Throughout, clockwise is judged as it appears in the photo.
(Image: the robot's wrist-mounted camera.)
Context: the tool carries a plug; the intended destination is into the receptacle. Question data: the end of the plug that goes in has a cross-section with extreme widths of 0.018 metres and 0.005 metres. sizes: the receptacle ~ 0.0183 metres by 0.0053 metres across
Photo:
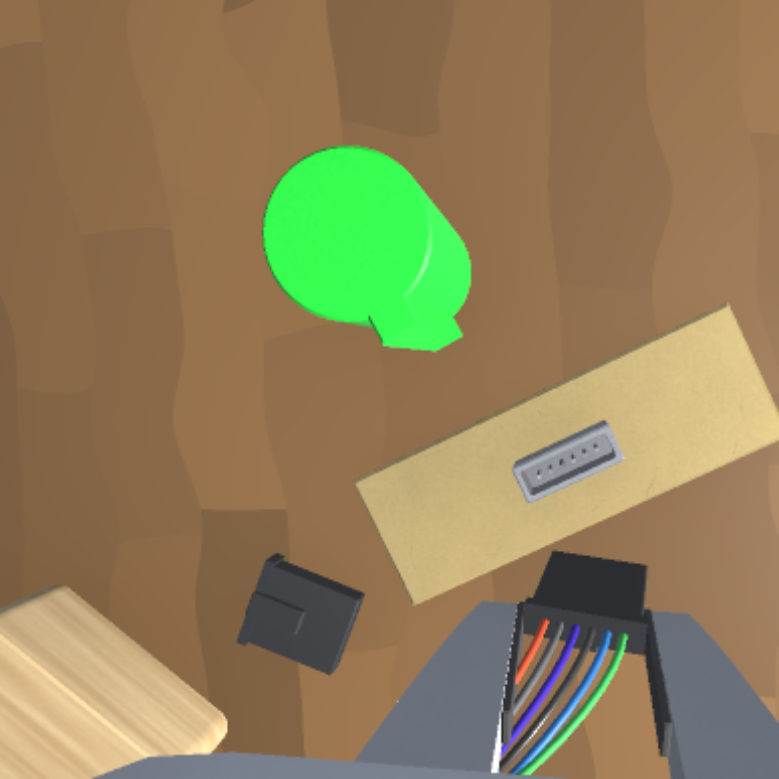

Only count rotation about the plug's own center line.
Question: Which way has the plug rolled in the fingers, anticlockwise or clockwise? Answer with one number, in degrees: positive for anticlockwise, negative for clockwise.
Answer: -2.5

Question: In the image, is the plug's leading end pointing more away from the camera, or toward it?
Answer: away
